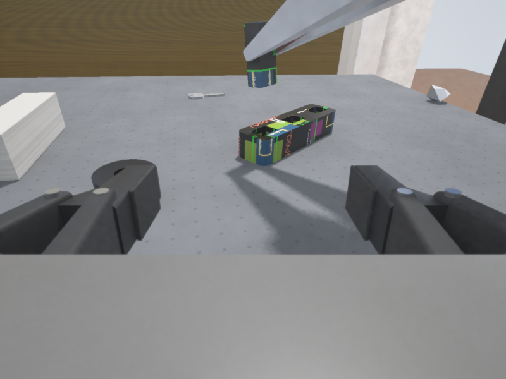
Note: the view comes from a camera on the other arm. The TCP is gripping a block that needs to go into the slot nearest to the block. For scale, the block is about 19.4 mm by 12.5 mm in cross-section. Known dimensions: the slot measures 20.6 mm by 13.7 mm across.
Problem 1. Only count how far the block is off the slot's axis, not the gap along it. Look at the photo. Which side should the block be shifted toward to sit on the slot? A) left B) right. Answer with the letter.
B
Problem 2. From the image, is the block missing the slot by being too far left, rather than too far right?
Yes
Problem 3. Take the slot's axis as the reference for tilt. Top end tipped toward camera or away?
away
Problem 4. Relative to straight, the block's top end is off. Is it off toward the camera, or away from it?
away
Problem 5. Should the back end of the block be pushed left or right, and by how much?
Right, 5.7°
